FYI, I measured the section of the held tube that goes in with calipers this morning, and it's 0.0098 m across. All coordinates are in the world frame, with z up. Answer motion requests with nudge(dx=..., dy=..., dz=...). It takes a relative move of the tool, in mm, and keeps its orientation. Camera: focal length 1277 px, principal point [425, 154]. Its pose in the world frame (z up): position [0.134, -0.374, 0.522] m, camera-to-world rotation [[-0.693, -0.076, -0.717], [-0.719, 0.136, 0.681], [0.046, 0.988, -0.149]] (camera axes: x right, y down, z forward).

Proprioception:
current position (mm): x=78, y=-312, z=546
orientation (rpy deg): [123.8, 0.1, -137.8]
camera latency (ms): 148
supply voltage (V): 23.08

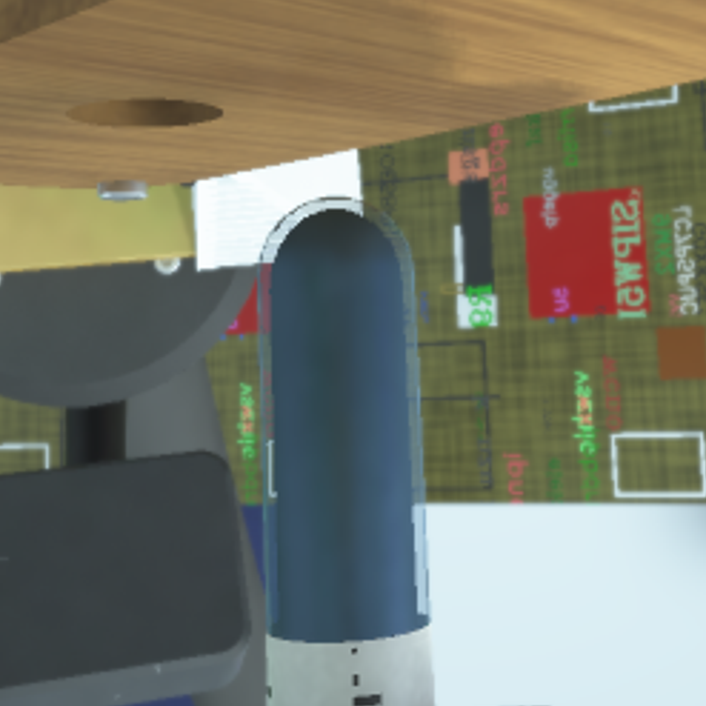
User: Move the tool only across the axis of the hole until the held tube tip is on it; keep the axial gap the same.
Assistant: nudge(dx=5, dy=13, dz=0)
